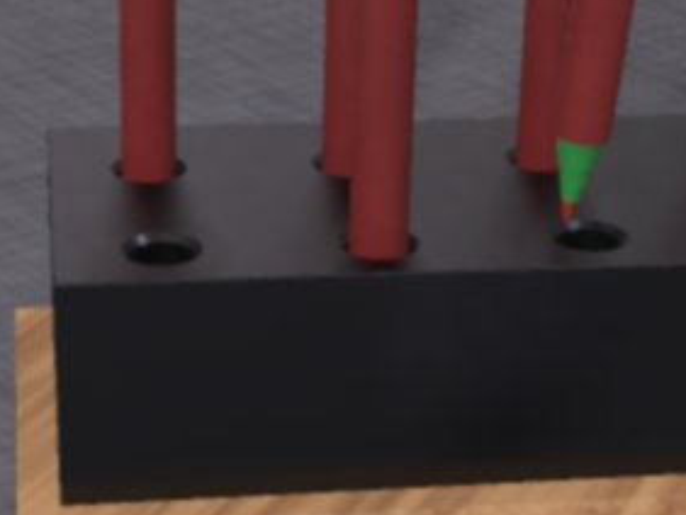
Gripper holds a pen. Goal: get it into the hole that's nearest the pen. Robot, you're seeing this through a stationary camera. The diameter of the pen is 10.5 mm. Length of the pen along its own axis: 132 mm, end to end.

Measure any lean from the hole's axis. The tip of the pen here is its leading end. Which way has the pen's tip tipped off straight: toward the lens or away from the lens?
Away from the lens, by 3°.
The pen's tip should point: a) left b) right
b
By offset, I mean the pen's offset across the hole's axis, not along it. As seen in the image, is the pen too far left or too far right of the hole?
Too far left
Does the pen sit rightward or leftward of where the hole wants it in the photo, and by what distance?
Leftward, 4.1 mm
